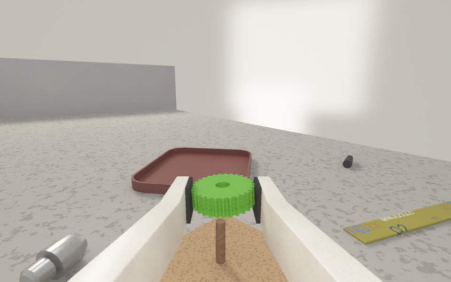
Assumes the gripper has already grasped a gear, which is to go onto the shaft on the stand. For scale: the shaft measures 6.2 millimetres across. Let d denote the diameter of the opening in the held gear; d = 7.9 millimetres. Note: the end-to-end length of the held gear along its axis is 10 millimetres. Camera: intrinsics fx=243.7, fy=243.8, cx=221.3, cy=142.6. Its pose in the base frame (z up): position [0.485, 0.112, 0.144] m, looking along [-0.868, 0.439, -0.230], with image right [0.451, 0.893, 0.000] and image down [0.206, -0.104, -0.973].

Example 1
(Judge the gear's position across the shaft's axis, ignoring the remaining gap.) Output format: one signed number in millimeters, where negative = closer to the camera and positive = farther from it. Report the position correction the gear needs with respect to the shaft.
12
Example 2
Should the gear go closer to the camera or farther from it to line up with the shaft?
Farther
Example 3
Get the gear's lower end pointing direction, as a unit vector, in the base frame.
[0.03, 0.05, -1.00]
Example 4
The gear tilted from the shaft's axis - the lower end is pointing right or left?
Right
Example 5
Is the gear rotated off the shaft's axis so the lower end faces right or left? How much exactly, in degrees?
Right, 3 deg
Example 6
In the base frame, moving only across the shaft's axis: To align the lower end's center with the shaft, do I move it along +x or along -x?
-x
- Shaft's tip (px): [220, 221]
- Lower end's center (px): [223, 202]
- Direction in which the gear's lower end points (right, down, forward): [0.06, 0.97, 0.23]
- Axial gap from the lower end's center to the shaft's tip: 19 mm
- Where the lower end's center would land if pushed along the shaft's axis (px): [223, 232]
